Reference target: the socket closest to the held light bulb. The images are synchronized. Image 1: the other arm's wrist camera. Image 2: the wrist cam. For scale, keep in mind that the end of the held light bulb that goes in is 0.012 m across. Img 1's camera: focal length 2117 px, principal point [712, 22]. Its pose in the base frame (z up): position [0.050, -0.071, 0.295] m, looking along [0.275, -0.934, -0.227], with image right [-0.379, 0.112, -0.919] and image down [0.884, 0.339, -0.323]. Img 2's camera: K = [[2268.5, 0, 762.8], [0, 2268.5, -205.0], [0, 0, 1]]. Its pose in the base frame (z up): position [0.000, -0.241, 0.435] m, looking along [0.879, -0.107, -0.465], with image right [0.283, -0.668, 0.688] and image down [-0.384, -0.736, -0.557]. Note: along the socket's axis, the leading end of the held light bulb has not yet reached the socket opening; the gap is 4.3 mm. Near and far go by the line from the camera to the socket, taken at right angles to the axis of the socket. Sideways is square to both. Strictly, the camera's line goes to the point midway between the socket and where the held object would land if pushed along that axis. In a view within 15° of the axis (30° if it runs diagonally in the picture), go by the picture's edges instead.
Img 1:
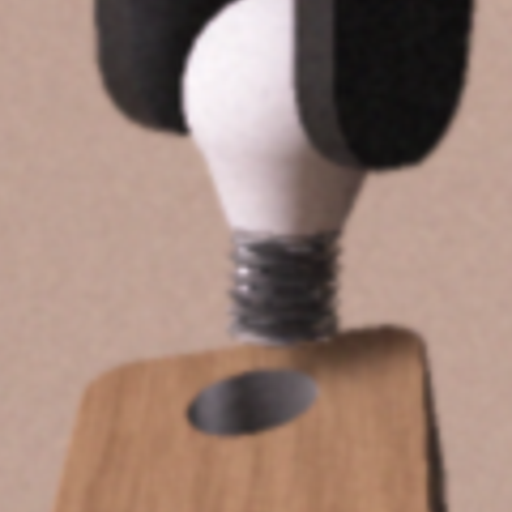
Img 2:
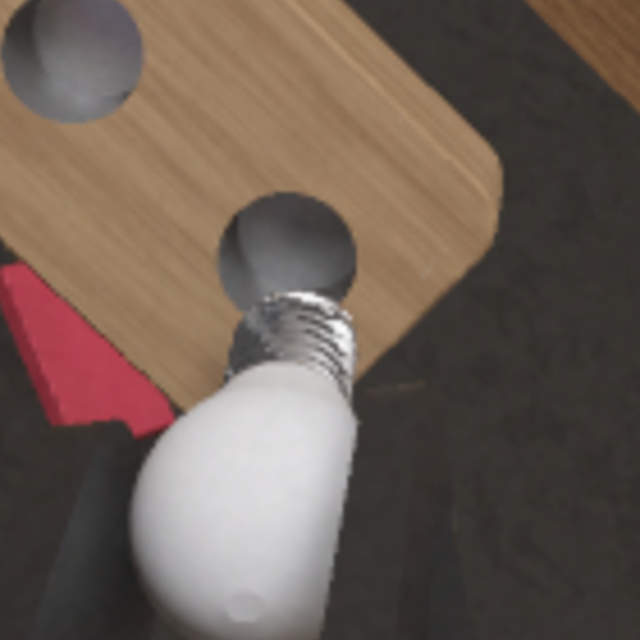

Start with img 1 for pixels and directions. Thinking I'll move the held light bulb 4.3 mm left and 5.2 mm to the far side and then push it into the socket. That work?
Not yet. That move goes the wrong way. Tilt the held light bulb's tail end 12° left and 11° to the near side, pivoting on its leading end. Move the held light bulb 4.3 mm left and 5.2 mm to the near side. Then slide it straight in.
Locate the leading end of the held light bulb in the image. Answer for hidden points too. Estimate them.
[282, 333]
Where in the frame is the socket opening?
[252, 401]
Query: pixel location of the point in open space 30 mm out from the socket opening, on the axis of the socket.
[201, 135]
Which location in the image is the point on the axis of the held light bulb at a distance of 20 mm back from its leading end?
[291, 145]
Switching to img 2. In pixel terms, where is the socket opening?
[287, 260]
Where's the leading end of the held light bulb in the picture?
[296, 340]
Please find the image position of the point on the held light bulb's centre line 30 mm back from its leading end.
[255, 552]
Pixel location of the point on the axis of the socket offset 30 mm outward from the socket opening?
[236, 363]
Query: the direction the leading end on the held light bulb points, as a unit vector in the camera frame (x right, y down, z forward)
[-0.08, -0.36, 0.93]
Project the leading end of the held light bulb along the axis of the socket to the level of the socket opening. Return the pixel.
[302, 326]
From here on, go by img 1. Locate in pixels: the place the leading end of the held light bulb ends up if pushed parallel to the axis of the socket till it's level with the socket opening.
[289, 369]
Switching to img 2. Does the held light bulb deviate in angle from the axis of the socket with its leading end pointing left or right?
Left
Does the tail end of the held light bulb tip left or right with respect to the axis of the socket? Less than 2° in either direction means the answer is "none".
Right
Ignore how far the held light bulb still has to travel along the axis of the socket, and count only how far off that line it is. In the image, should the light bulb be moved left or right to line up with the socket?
Left
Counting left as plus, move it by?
4.0 mm
